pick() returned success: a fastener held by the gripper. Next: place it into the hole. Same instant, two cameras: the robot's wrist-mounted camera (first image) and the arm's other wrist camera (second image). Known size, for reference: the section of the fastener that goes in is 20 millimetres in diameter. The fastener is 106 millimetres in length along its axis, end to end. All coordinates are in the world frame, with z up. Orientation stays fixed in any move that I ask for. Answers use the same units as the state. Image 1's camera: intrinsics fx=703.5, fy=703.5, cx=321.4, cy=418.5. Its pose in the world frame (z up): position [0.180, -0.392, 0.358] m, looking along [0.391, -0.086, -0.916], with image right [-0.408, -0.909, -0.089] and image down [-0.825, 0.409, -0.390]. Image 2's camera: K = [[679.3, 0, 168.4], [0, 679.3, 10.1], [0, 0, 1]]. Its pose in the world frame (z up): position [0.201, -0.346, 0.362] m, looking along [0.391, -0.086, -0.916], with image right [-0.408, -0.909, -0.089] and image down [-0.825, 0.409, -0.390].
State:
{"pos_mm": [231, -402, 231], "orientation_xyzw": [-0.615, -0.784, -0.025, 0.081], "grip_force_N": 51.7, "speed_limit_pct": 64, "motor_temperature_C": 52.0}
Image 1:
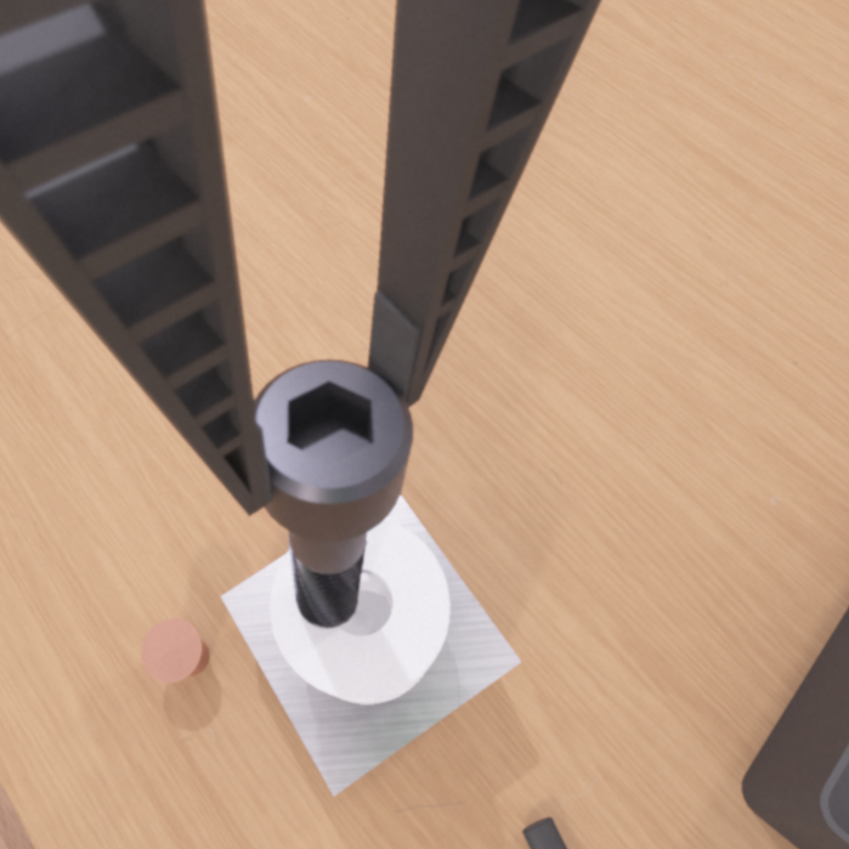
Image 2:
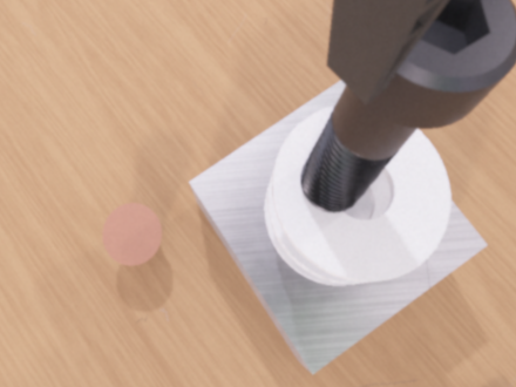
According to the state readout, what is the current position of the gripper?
[231, -402, 231]
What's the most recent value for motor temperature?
52.0 C
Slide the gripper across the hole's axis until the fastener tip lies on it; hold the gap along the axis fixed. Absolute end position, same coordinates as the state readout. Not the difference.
[226, -411, 231]
